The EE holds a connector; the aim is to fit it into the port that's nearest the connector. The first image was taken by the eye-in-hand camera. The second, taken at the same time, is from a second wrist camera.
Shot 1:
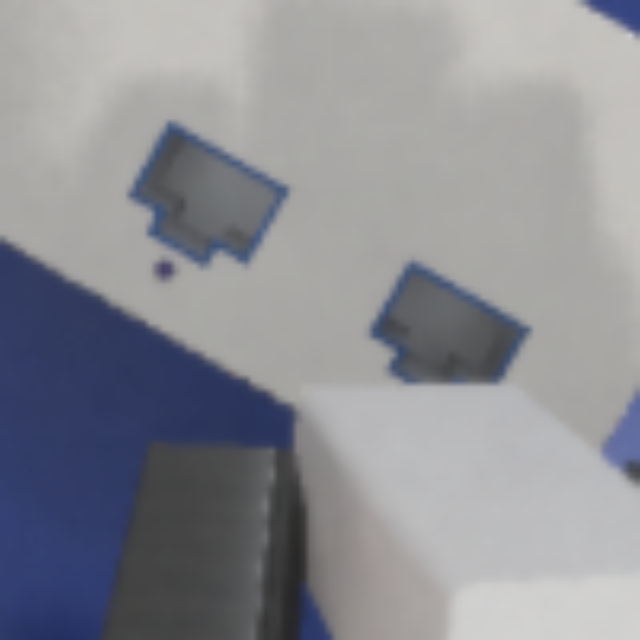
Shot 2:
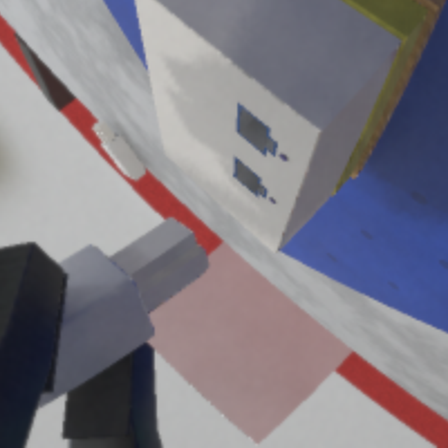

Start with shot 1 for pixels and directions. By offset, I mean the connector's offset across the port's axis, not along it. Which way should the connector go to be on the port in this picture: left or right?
right

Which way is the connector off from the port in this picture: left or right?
left

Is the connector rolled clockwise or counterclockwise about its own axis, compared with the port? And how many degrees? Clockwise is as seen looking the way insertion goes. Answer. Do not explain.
Counterclockwise, 29°

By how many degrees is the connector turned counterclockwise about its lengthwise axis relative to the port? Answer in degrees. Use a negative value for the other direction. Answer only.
29

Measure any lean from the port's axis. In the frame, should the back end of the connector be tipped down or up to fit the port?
up

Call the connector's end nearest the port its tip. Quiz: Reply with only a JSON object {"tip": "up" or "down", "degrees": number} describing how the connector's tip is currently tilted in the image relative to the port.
{"tip": "up", "degrees": 4}

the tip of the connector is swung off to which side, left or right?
left

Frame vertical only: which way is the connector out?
Toward the bottom
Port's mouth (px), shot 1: (449, 331)
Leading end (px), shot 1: (368, 424)
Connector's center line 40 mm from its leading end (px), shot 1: (502, 595)
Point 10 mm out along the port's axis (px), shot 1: (451, 347)
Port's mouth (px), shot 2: (252, 130)
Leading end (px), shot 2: (188, 244)
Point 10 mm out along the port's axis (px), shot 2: (216, 163)
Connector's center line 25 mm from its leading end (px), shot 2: (77, 318)
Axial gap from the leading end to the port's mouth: 24.3 mm
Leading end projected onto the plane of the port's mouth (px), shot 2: (278, 160)
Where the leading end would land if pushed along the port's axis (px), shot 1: (374, 375)
